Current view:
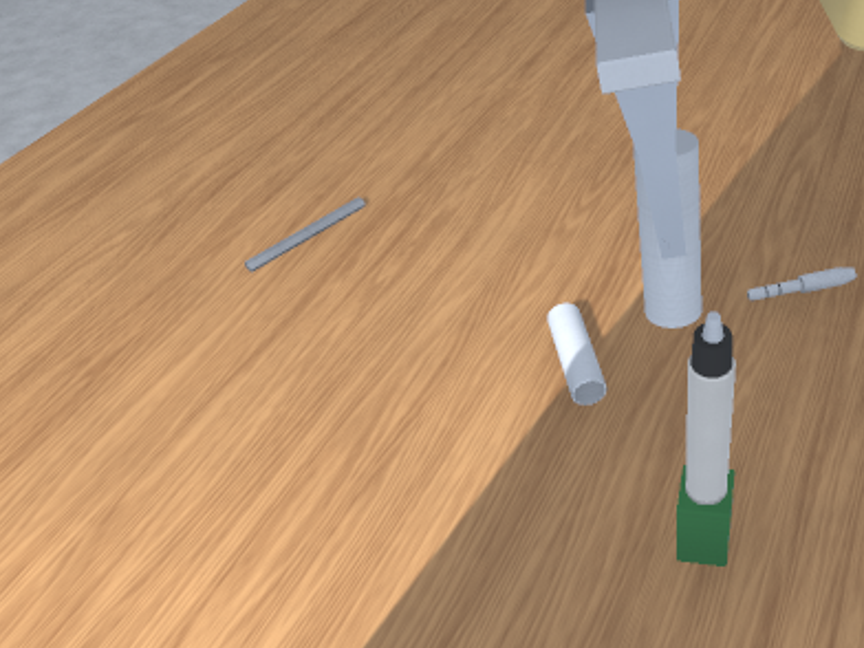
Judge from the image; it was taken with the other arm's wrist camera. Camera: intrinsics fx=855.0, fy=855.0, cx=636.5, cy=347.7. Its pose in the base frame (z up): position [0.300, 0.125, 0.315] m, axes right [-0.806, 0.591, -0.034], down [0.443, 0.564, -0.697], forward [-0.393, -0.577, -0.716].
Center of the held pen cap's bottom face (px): x=673, y=311
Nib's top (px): x=713, y=316
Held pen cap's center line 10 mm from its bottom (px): x=672, y=284
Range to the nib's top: 26.7 cm
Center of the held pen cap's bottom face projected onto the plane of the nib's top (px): x=673, y=318
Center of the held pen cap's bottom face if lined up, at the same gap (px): x=714, y=308
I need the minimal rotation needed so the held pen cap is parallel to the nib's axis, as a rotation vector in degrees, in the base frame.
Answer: [-7, 3, 0]
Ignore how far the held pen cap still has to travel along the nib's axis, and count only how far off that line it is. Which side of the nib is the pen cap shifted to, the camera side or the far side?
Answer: The camera side, 1.5 mm.
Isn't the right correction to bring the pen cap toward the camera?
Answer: No
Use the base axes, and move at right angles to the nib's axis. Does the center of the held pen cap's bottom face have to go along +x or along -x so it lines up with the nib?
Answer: -x
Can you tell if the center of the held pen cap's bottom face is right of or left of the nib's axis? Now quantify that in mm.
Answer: 12.4 mm left
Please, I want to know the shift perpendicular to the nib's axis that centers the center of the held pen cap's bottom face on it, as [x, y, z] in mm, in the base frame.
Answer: [-10.5, 6.8, 0.0]
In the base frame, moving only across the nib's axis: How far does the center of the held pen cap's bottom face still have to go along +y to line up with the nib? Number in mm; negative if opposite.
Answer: +6.8
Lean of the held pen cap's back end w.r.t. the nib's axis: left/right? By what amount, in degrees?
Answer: 2° left
